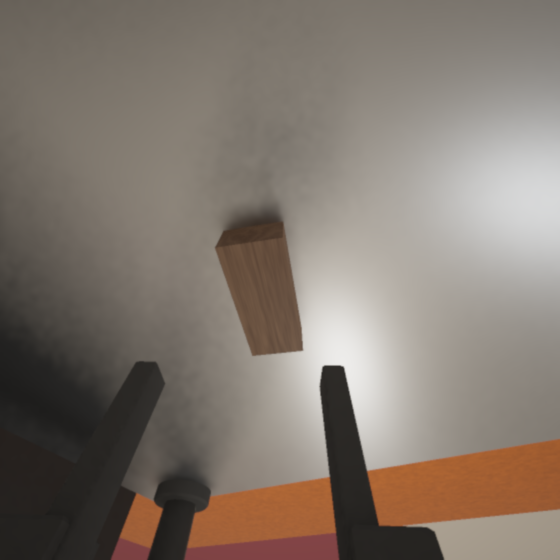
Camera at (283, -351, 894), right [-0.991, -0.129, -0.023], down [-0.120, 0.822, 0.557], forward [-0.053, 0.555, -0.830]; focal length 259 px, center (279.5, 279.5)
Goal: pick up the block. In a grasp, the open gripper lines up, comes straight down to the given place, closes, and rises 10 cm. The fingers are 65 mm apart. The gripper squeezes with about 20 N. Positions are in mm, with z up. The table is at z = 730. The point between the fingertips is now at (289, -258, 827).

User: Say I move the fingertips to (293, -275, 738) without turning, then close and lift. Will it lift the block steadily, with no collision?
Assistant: Yes

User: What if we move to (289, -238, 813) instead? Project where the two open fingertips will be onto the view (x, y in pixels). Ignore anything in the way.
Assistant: (178, 372) and (308, 375)

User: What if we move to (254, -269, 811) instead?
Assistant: (252, 333) and (398, 335)

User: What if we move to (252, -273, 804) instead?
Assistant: (259, 317) and (401, 319)

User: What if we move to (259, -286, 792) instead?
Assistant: (248, 277) and (387, 279)

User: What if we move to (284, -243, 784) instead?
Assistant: (202, 326) and (314, 328)

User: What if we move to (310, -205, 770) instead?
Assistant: (172, 347) and (264, 349)

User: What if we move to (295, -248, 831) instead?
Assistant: (146, 392) and (300, 395)
